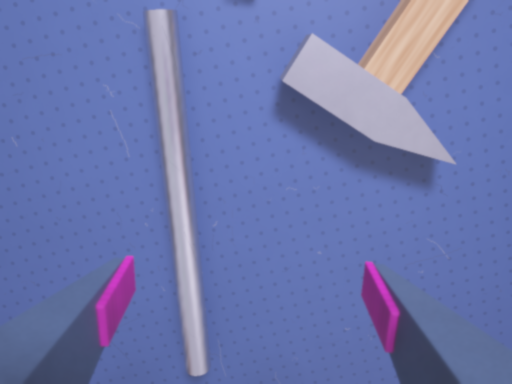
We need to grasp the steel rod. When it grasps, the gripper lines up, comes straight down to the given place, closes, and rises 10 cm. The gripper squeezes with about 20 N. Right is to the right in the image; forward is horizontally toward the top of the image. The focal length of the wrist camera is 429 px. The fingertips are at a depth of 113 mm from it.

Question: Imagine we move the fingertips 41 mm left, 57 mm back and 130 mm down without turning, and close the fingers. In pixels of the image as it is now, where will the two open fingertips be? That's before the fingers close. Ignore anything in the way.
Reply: [133, 249] and [234, 252]

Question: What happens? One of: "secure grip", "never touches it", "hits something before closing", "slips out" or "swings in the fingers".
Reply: secure grip

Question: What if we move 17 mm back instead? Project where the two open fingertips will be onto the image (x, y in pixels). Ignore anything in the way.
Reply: [140, 326] and [357, 331]

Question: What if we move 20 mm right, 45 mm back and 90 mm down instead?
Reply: [231, 263] and [351, 265]
